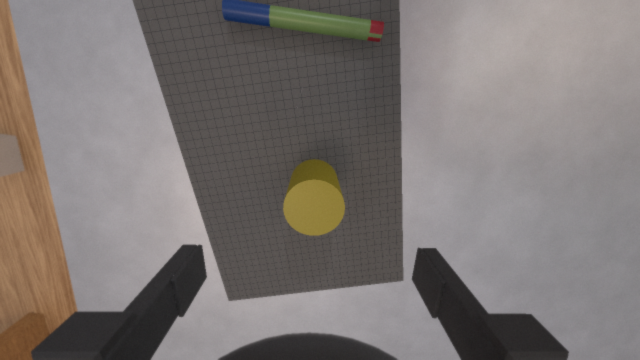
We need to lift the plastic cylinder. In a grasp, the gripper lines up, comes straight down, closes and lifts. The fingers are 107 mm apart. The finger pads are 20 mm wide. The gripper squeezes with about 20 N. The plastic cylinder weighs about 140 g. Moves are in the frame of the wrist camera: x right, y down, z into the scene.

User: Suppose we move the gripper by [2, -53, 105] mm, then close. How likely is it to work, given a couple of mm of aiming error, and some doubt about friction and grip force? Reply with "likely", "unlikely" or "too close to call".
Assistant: too close to call
